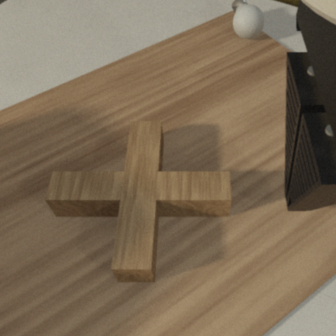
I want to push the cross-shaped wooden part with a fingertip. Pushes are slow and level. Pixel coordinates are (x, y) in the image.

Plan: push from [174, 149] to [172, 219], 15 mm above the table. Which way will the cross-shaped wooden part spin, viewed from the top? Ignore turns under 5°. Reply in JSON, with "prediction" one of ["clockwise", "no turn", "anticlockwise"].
{"prediction": "clockwise"}
